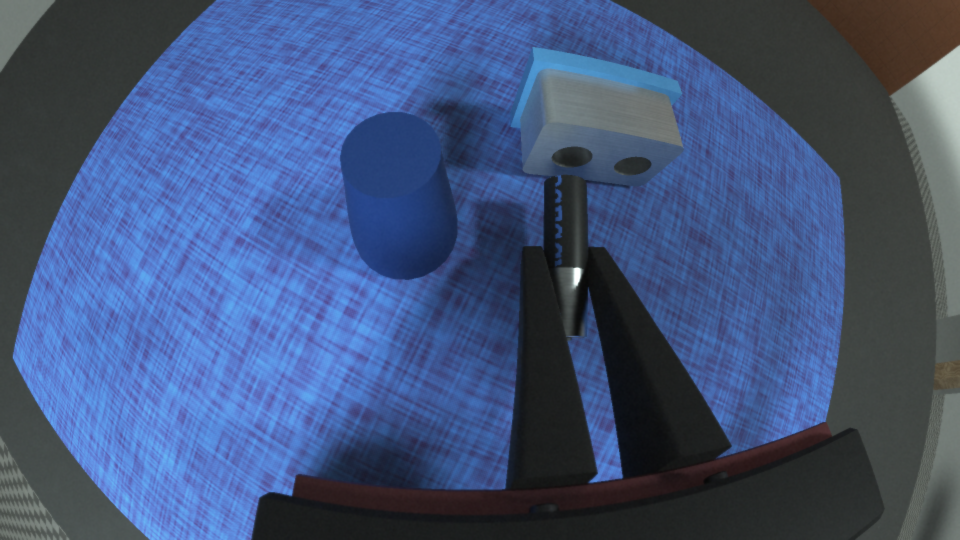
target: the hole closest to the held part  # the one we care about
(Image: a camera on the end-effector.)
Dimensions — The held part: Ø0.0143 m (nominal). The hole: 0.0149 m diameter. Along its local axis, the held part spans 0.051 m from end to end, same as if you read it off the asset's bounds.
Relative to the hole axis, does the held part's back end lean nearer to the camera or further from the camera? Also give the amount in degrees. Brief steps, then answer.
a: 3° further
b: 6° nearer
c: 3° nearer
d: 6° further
If it were straight, the held part would be seen about 64° from end-on
It's seen about 67° from end-on
Its back end leans 67 - 64 = 3° further from the camera, so its tip points nearer to the camera
Answer: a

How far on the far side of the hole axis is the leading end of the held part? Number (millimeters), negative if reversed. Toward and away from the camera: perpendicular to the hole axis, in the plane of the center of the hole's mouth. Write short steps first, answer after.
Tip at (565, 182), hole at (572, 157)
Gap along the axis ≈ 12.5 mm
Pushed straight in, it lands at (562, 150)
Its miss has a component of 7.5 px nearer to the camera
Scale that way ≈ 1.44 px/mm
Offset = 7.5 / 1.44 = 5.2 mm
Answer: -5.2

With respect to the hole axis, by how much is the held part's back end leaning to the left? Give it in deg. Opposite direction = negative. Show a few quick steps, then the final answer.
Tip at (565, 182)
30 mm back along its center line: (565, 272)
If it were straight, that would be at (571, 271)
The difference has a component of 5.8 px to the left
At about 3.21 px/mm, that's 5.8 / 3.21 = 1.8 mm
Its back end leans asin(1.8 / 30) = 3° that way, so its tip points to the right
Answer: 3

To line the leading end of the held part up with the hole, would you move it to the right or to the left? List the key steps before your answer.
Tip at (565, 182), hole at (572, 157)
Gap along the axis ≈ 12.5 mm
Pushed straight in, it lands at (562, 150)
Its miss has a component of 9.2 px to the left
Scale that way ≈ 2.82 px/mm
Offset = 9.2 / 2.82 = 3.3 mm
Answer: Right
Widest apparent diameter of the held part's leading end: 43 px
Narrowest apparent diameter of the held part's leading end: 17 px
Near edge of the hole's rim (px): (571, 146)
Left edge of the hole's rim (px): (551, 159)
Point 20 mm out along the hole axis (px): (577, 208)
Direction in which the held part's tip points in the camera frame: [0.05, -0.99, 0.15]
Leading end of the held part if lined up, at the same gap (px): (575, 188)
